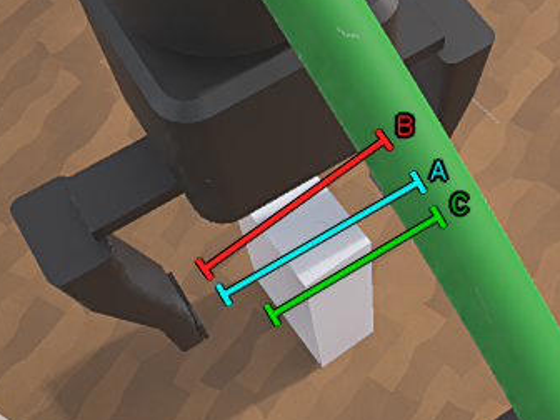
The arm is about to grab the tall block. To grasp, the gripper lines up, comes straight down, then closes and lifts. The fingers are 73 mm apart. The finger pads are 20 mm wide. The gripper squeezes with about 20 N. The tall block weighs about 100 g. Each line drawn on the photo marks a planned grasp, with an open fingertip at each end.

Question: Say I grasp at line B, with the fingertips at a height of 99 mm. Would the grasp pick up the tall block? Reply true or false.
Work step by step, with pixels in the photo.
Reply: Open fingertips: [204, 269] and [384, 139]
Way in: clear.
Between the pads: nothing. They close 8 mm short of it.
Answer: false
